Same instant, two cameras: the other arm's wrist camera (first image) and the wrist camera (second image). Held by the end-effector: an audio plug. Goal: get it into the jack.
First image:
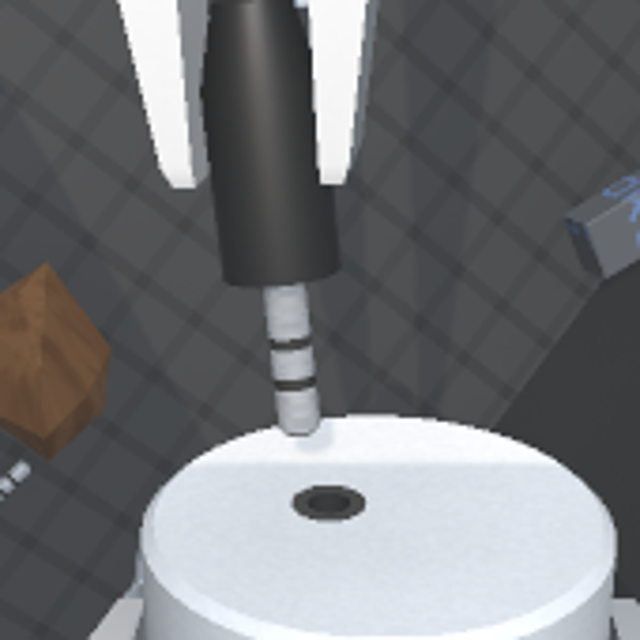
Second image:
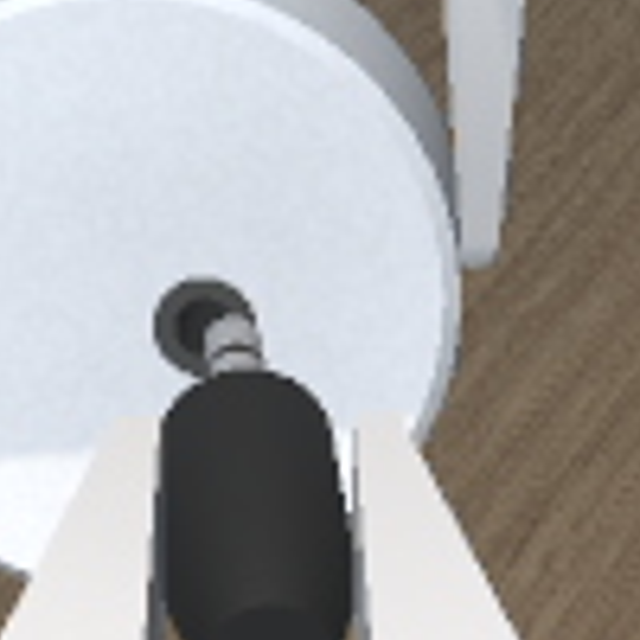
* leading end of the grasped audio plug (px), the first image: [300, 432]
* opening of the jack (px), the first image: [328, 503]
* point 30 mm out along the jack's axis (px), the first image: [331, 176]
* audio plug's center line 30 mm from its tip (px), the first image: [260, 79]
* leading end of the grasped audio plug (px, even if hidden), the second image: [232, 339]
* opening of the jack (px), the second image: [204, 327]
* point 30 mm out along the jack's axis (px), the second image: [157, 496]
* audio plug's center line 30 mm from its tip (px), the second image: [262, 595]
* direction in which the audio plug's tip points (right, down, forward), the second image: [-0.08, -0.33, 0.94]
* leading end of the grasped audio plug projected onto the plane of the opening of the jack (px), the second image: [241, 302]
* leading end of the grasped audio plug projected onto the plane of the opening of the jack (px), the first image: [300, 510]

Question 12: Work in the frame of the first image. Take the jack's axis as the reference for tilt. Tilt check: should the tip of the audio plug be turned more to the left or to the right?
left

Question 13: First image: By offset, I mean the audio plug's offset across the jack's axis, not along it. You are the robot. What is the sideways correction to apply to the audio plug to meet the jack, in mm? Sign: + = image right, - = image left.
+2.4 mm

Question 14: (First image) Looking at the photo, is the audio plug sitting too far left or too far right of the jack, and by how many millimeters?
Too far left, 2.4 mm

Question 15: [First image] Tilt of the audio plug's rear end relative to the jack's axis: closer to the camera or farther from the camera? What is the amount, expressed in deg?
farther, 9°

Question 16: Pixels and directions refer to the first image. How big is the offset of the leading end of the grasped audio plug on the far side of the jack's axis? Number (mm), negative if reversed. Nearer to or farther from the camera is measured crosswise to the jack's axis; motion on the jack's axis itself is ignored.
-1.4

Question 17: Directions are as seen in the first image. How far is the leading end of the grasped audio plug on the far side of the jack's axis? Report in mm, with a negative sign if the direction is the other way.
-1.4

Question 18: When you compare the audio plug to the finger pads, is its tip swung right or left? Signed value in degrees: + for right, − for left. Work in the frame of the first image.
3

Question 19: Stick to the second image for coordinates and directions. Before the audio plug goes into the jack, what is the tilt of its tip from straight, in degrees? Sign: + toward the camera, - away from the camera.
+6°

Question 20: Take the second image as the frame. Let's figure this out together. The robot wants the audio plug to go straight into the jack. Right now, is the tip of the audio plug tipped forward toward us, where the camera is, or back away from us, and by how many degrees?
Forward toward us, 6 degrees.

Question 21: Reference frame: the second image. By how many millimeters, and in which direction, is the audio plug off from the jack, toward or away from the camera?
2.1 mm toward the camera

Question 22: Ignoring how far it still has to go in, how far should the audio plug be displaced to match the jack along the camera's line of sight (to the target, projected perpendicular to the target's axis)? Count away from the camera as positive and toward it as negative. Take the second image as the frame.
+2.1 mm
